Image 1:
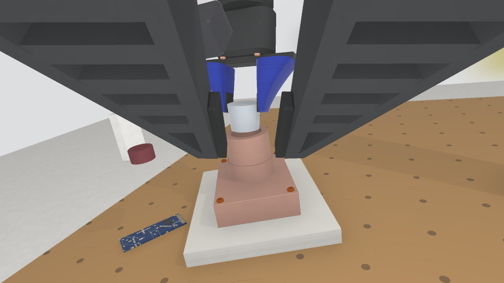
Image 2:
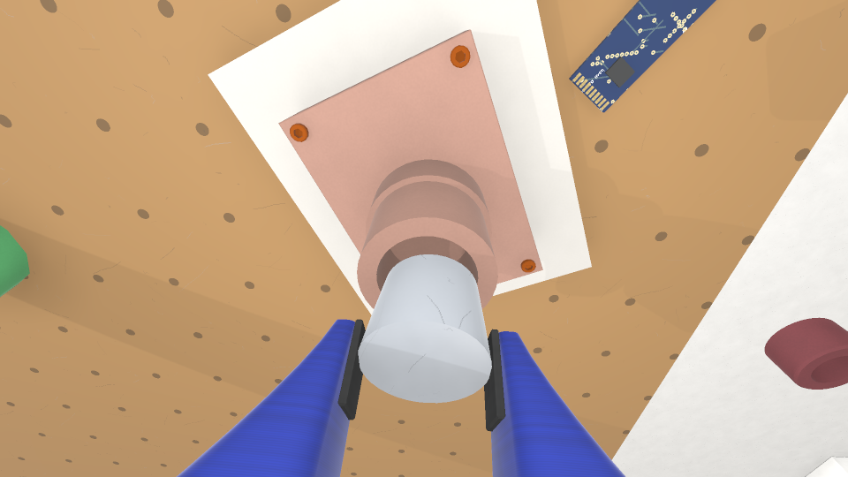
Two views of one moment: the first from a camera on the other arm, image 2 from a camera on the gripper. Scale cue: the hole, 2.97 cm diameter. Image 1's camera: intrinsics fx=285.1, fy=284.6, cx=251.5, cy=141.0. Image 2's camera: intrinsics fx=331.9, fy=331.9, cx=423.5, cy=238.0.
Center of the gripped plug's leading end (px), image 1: [245, 128]
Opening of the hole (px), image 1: [246, 132]
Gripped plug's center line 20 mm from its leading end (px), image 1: [243, 108]
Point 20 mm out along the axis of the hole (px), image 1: [243, 111]
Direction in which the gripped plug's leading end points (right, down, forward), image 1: [0.07, 0.95, 0.29]
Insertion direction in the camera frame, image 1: [0.14, 0.93, 0.32]
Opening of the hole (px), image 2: [427, 279]
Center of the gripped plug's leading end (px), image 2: [430, 291]
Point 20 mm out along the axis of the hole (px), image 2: [425, 331]
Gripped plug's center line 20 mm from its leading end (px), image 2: [425, 349]
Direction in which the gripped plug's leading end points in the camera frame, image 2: [0.08, -0.57, 0.82]
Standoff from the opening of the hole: 2.8 mm
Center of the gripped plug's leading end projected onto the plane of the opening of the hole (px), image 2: [431, 285]
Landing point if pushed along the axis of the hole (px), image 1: [245, 131]
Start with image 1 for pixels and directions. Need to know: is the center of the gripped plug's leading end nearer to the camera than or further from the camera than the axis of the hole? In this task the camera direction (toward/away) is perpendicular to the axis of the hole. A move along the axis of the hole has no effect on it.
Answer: Further
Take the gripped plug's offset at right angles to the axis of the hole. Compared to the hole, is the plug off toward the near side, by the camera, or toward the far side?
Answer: Toward the far side, 2.3 mm.
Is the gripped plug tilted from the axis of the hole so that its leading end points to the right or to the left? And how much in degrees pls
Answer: Left, 4°
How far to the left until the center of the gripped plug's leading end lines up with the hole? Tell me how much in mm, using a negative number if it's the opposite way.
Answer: -0.3
